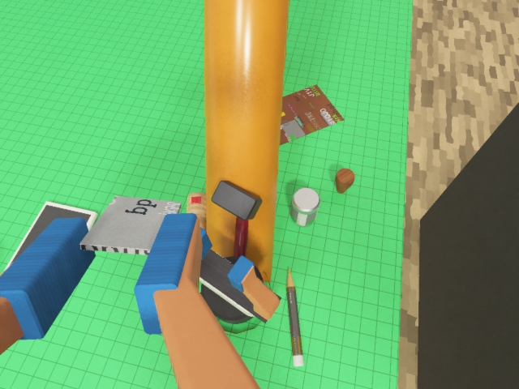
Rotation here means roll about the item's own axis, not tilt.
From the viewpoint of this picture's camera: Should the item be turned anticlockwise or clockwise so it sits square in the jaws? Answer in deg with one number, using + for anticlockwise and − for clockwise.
9
